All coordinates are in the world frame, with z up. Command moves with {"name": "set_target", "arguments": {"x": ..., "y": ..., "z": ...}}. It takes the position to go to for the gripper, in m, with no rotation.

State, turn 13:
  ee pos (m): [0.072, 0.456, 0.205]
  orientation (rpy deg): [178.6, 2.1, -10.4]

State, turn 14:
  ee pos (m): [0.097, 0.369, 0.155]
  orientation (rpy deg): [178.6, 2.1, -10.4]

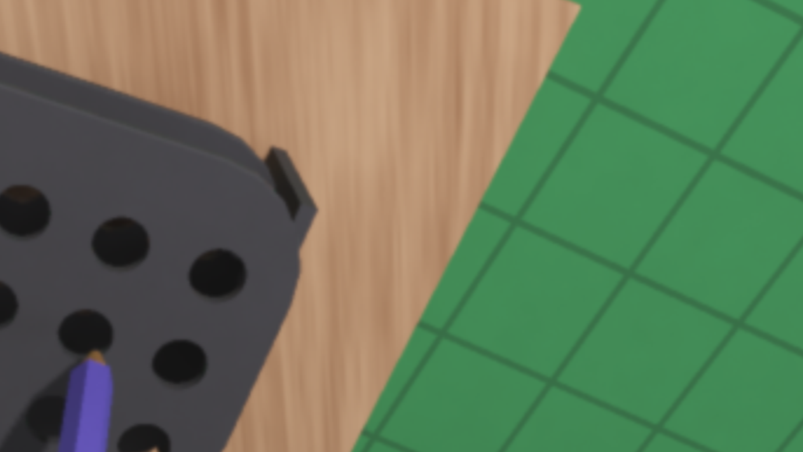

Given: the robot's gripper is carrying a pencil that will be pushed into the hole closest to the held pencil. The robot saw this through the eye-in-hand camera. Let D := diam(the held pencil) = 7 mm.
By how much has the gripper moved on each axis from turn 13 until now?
[0.025, -0.087, -0.050]
